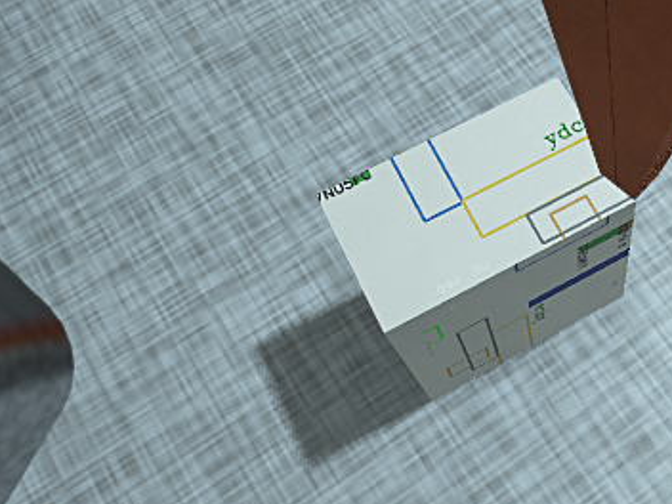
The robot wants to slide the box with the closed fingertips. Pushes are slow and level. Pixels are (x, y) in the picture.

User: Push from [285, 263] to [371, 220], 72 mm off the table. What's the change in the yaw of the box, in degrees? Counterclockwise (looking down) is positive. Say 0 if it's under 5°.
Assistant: -7
